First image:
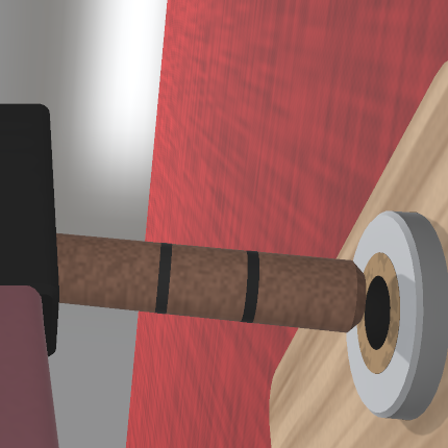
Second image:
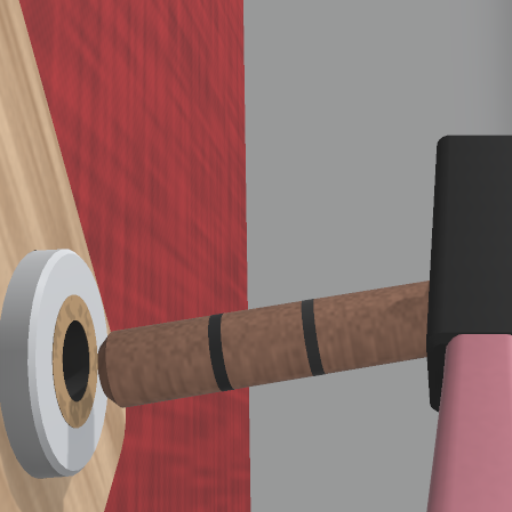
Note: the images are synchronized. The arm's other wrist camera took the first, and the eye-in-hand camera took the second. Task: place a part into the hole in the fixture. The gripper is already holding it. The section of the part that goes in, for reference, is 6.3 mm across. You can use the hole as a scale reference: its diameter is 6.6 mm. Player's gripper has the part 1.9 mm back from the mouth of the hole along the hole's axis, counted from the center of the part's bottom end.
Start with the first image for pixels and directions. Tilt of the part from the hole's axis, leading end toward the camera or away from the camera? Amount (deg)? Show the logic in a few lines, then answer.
If it were straight, the part would be seen about 72° from end-on
It's seen about 78° from end-on
Its rear end leans 78 - 72 = 6° away from the camera, so its leading end points toward the camera
Final answer: 6 degrees toward

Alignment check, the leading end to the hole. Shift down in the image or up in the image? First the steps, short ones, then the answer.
Leading end at [360, 297], hole at [377, 312]
Gap along the axis ≈ 1.9 mm
Pushed straight in, it lands at [382, 299]
Its miss has a component of 13.8 px up in the image
Scale that way ≈ 11.43 px/mm
Offset = 13.8 / 11.43 = 1.2 mm
Final answer: Down

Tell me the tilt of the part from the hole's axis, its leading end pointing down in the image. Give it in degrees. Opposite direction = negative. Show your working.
Leading end at [360, 297]
20 mm back along its center line: [130, 274]
If it were straight, that would be at [130, 280]
The difference has a component of 5.5 px up in the image
At about 11.18 px/mm, that's 5.5 / 11.18 = 0.5 mm
Its rear end leans asin(0.5 / 20) = 1° that way, so its leading end points down in the image
Final answer: 1

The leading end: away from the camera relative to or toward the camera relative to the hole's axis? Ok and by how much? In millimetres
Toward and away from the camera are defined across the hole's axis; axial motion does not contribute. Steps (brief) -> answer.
The first image: leading end at [360, 297], hole at [377, 312]
The second image: leading end at [106, 371], hole at [76, 360]
Let g be the gap along the axis, d the offset away from the first image's camera, and s the offset downward in the first image
s ≈ -1.2 mm
In the first image it looks 1.4 mm out along the axis: 0.94 g + 0.33 d = 1.4
In the second image it looks 1.0 mm across the axis (down is positive): -0.99 d + 0.16 s = 1.0
Solving: g = 1.9 mm, d = -1.2 mm
Final answer: 1.2 mm toward
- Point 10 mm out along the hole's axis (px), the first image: [263, 303]
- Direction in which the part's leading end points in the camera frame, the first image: [0.98, 0.09, -0.16]
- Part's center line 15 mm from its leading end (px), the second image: [290, 341]
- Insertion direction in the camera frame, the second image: [-1.00, 0.05, -0.07]
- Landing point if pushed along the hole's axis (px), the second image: [82, 372]
